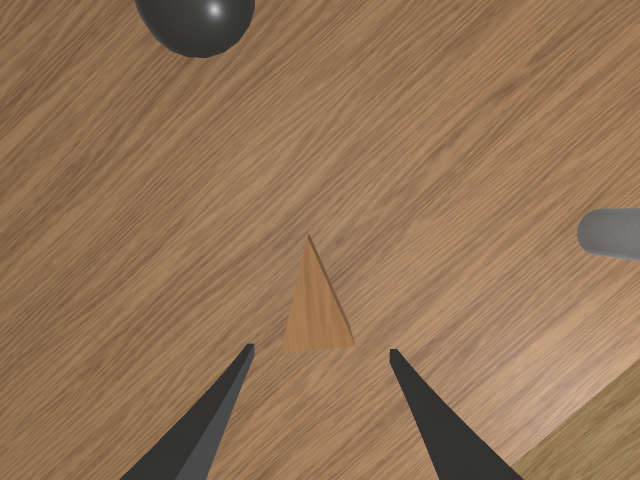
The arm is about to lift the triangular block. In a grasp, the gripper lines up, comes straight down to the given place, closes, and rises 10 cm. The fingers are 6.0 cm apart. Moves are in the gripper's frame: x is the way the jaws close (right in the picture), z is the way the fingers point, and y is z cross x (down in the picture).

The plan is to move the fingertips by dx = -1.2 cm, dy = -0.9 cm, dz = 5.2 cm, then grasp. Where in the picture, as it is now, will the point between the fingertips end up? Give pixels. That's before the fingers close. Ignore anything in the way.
[301, 299]

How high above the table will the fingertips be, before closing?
1.2 cm

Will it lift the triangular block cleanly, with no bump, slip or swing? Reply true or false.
true
